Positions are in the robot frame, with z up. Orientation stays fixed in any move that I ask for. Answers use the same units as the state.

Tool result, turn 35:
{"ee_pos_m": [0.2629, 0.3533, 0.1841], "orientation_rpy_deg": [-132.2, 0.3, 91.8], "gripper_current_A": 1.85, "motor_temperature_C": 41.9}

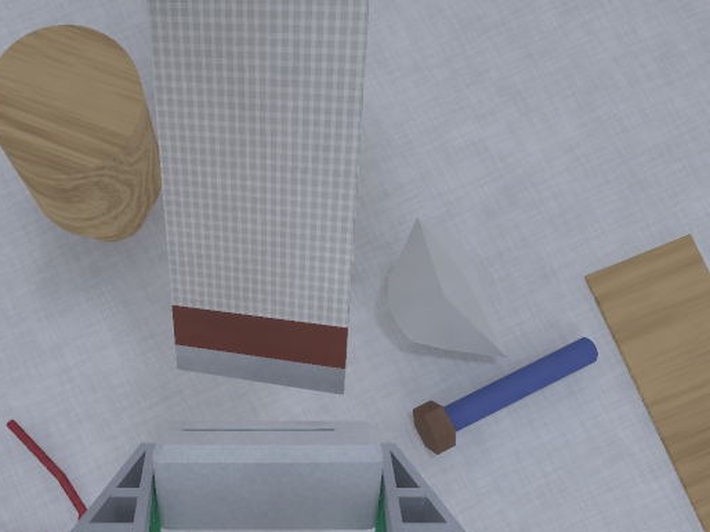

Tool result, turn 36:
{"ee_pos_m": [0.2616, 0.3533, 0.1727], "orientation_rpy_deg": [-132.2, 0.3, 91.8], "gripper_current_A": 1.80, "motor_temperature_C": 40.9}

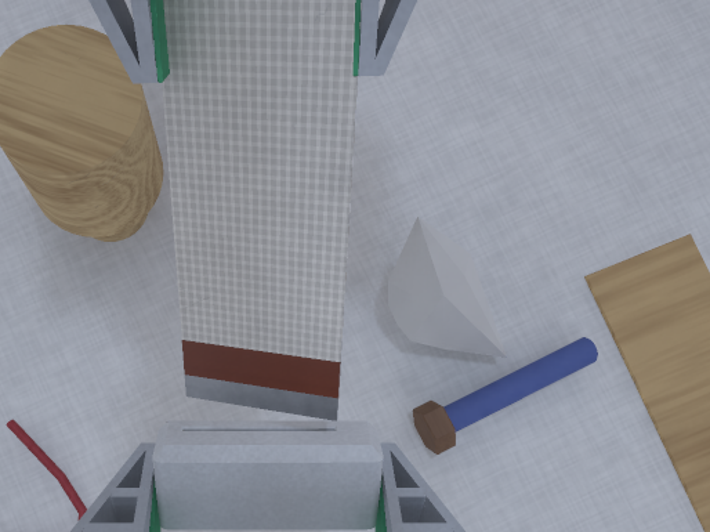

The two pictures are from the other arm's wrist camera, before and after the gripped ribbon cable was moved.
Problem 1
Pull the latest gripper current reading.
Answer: 1.80 A
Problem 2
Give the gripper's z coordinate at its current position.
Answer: 0.1727 m
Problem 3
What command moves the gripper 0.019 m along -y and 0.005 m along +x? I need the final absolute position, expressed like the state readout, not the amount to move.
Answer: [0.2666, 0.3343, 0.1727]
